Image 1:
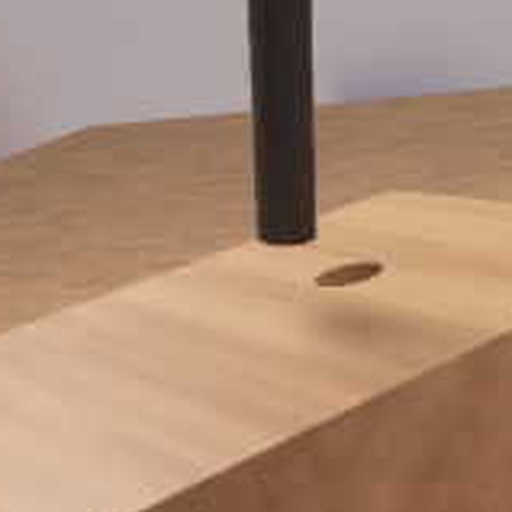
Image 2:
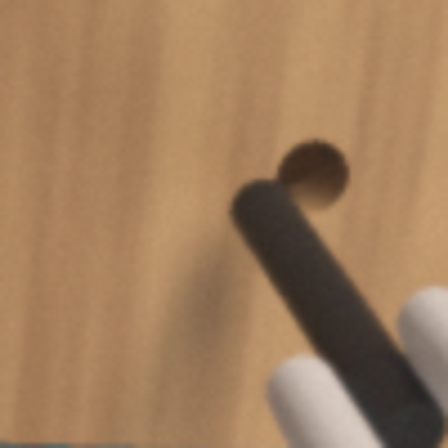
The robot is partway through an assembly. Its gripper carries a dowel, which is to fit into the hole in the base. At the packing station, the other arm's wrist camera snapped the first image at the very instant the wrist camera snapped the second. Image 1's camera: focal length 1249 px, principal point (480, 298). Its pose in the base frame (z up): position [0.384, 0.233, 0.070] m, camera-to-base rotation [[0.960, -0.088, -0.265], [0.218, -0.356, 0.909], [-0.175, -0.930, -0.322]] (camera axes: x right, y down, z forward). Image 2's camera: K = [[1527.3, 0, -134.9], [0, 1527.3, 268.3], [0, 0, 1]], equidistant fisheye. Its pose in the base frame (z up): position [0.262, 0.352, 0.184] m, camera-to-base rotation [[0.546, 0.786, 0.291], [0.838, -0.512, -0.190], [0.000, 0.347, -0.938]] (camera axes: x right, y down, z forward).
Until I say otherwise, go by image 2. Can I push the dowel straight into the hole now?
Not yet. Tilt the dowel's rear end 6° to the left and 10° toward the top of the picture, pivoting on its leading end. Move the dowel 8.0 mm to the right and 1.1 mm toward the top of the picture. Then push it straight in.
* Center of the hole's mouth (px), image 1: (348, 274)
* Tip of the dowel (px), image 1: (286, 236)
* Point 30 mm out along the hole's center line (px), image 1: (293, 25)
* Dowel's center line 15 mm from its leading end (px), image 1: (282, 107)
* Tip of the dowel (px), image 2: (259, 207)
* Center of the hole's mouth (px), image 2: (312, 177)
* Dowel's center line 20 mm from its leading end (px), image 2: (327, 307)
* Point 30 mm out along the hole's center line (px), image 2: (399, 271)
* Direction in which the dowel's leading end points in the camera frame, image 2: [-0.11, -0.51, 0.86]
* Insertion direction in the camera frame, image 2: [0.00, -0.35, 0.94]
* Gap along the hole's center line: 7.6 mm
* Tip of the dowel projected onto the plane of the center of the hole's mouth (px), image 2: (243, 185)
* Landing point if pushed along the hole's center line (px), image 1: (301, 298)
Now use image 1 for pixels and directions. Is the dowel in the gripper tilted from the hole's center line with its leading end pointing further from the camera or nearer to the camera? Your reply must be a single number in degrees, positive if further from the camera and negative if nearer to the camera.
5
